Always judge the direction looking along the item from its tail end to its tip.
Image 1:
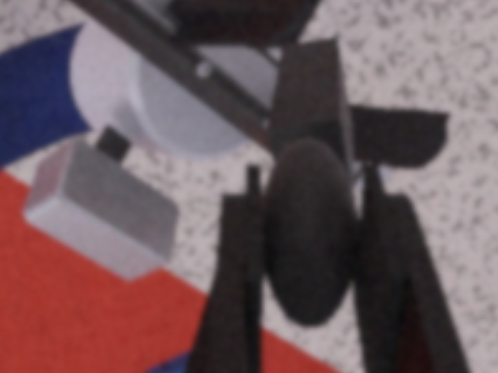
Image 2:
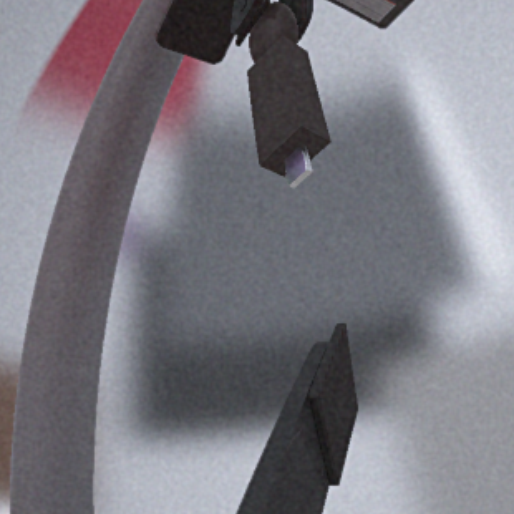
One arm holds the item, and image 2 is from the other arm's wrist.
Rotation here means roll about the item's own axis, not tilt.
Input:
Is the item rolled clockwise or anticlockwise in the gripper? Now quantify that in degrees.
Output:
anticlockwise, 11.2°
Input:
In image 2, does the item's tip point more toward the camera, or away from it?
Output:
toward
